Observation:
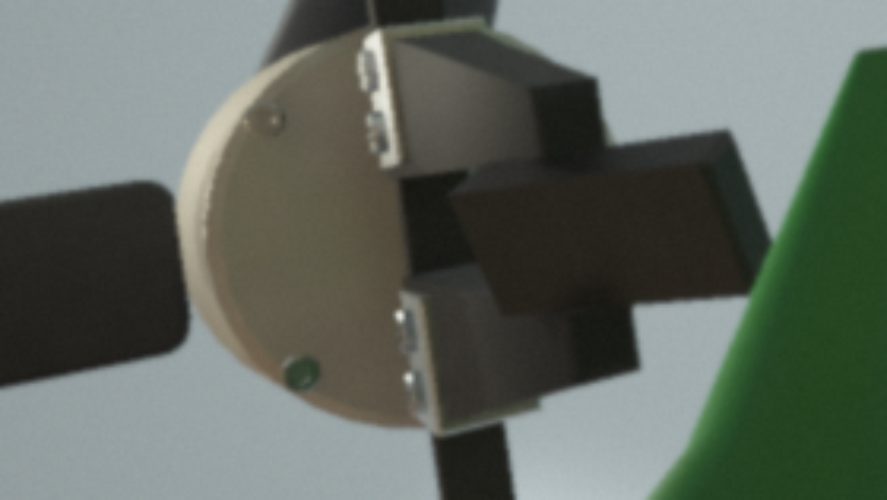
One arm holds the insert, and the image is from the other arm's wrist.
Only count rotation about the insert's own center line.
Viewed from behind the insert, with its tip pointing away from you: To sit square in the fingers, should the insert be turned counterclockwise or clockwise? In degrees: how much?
counterclockwise, 22.3°

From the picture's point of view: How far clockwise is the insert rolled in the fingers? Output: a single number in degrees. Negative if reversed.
-22.3

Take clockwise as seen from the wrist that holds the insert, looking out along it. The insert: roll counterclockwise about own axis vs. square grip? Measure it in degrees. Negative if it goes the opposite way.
-22.3
